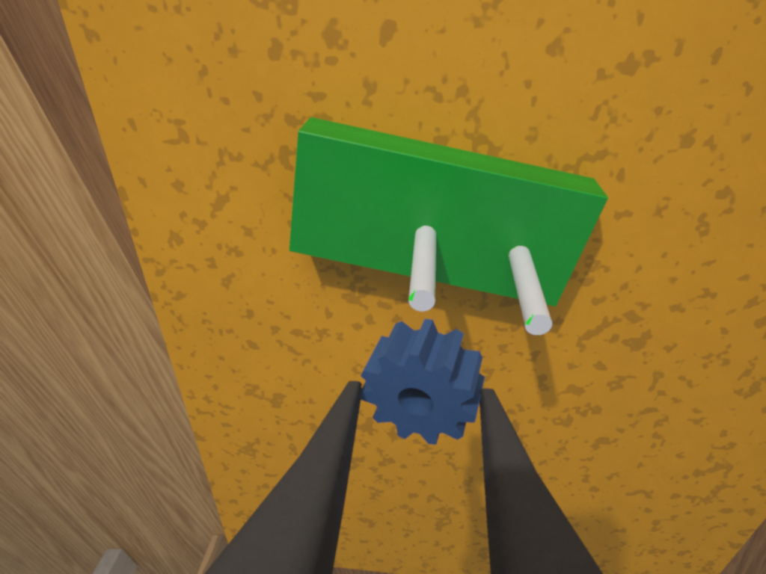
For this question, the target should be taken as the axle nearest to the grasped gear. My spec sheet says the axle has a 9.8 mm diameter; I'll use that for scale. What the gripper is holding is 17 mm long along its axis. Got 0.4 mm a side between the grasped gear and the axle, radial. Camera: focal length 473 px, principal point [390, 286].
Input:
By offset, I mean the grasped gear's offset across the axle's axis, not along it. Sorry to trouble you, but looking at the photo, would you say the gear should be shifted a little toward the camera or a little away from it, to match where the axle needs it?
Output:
toward
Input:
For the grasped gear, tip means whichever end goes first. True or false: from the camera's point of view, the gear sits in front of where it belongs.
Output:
False
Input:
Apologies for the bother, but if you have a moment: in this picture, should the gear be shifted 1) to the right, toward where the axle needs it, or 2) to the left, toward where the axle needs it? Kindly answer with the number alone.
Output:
2
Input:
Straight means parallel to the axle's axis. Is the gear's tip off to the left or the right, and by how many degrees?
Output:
The right, 13°
